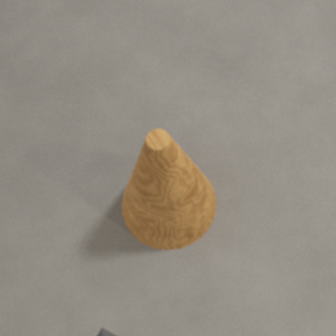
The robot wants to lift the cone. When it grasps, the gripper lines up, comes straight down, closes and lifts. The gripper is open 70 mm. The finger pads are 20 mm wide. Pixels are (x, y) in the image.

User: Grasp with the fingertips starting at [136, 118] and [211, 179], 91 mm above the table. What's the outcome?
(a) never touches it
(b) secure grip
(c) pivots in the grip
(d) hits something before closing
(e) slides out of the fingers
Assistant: b
